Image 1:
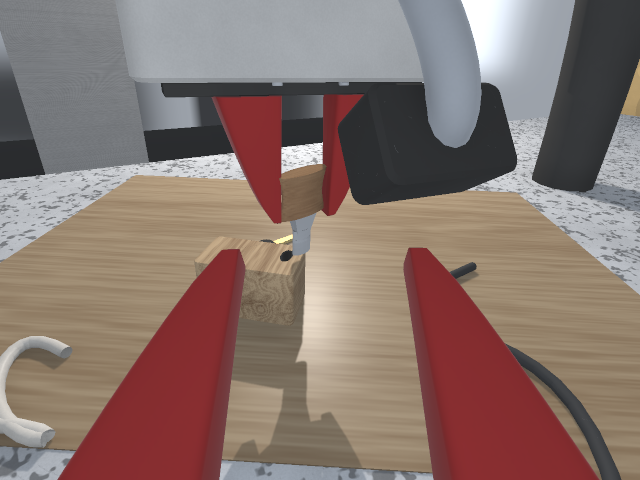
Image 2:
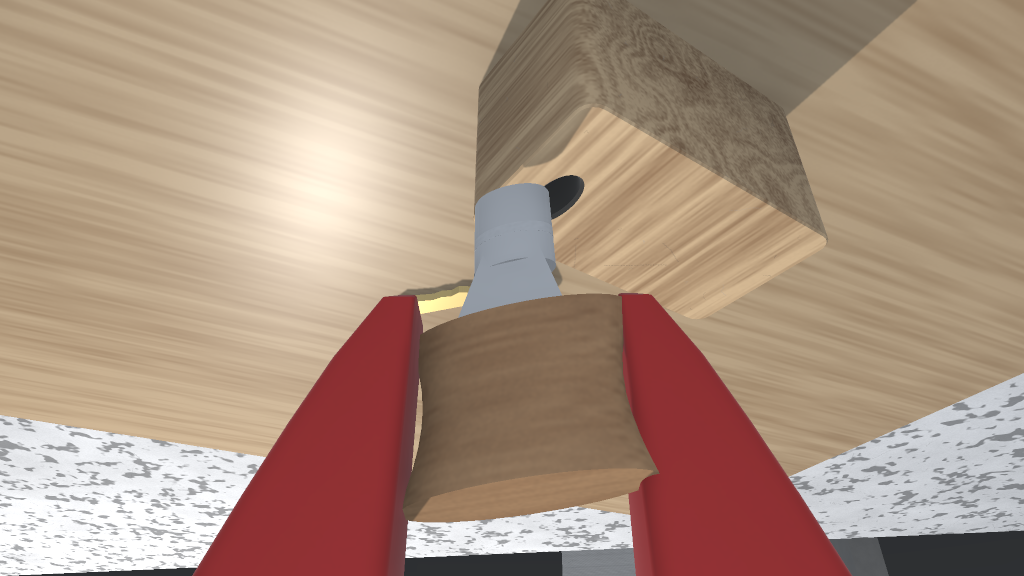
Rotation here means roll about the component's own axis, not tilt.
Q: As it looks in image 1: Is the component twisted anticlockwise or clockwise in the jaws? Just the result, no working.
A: anticlockwise
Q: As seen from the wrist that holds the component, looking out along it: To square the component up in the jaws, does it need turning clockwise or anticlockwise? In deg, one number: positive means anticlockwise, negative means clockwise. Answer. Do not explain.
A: -16
